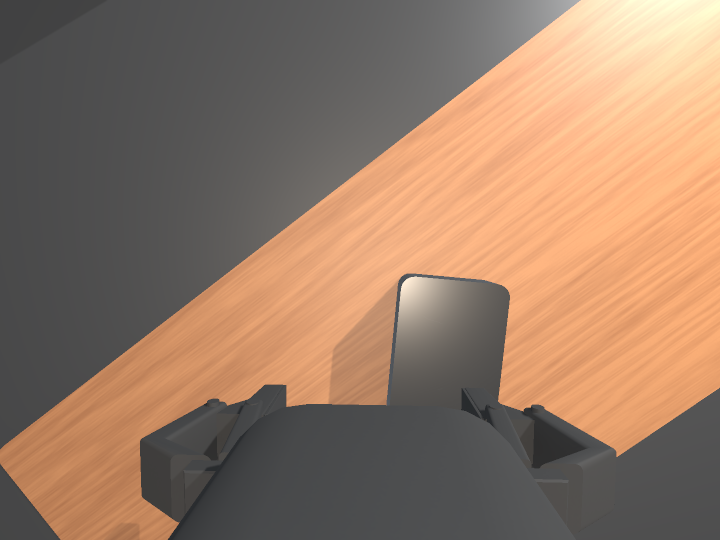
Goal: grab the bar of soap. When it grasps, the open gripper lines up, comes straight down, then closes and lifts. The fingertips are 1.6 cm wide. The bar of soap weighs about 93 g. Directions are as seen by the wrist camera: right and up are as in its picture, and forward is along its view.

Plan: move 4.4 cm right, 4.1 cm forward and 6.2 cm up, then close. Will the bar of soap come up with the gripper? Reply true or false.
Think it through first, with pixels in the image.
Open fingertips: [379, 264] and [521, 265]
Their height above the table: 0.9 cm
Way in: clear.
The fingers overlap it by 1.6 cm from their tips.
They meet a corner or a slope.
That's too steep for friction to hold.
Answer: false

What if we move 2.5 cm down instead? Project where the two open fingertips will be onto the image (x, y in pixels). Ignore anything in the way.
[286, 458] and [461, 462]
